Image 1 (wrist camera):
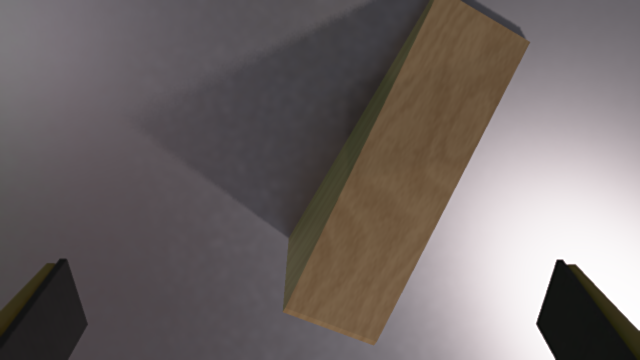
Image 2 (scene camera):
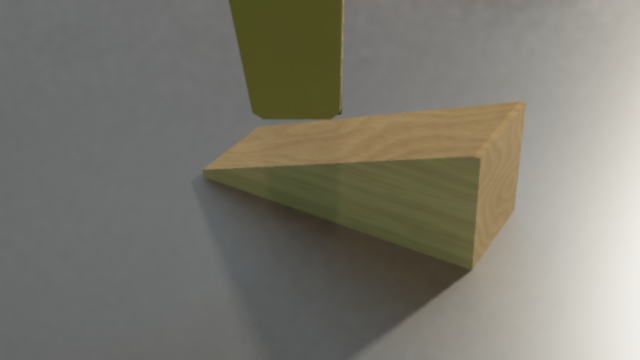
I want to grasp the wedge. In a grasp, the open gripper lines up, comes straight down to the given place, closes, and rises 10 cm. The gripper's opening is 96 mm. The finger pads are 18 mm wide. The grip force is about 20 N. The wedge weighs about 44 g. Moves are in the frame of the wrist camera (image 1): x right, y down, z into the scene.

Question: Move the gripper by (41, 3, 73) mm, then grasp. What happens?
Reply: A finger hits the wedge on the way in.

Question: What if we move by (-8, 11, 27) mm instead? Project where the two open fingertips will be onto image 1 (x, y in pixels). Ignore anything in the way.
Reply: (100, 310) and (465, 310)

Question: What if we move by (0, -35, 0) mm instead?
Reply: (78, 120) and (544, 123)

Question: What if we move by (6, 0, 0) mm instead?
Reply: (106, 292) and (572, 292)

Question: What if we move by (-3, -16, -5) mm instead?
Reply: (49, 214) and (540, 215)
